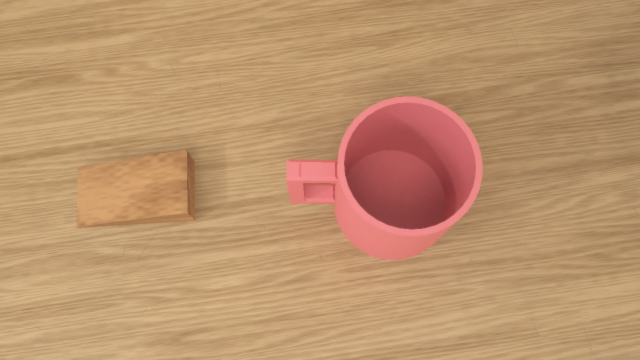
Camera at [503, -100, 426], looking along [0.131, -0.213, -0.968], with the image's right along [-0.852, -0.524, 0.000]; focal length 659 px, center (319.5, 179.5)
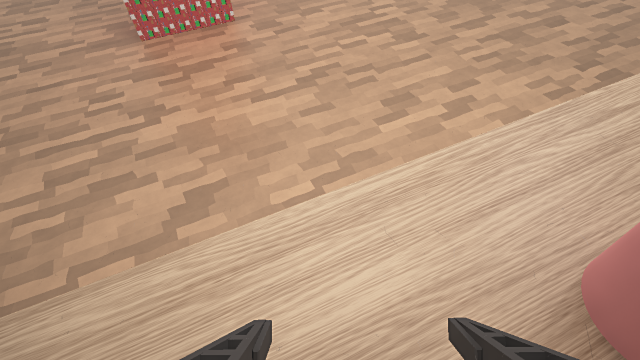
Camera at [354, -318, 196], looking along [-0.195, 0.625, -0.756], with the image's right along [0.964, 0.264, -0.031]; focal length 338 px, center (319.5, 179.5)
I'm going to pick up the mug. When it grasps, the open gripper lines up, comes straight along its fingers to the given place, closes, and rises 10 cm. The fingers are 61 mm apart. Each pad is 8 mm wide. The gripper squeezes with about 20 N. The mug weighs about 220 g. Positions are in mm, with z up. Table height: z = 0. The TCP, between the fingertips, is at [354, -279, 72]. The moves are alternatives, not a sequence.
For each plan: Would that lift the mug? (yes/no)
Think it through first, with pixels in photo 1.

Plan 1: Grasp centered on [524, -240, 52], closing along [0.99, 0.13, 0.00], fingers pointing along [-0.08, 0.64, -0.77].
Open fingertips: [365, 106] and [459, 145]
Their height above the table: 52 mm
Way in: clear.
The fingers overlap it by 8 mm from their tips.
They meet a corner or a slope.
That's too steep for friction to hold.
Answer: no

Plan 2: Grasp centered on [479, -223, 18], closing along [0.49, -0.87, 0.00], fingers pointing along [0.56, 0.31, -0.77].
Open fingertips: [452, 247] and [452, 154]
Their height above the table: 18 mm
Way in: clear.
The fingers overlap it by 6 mm from their tips.
They meet a corner or a slope.
That's too steep for friction to hold.
Answer: no
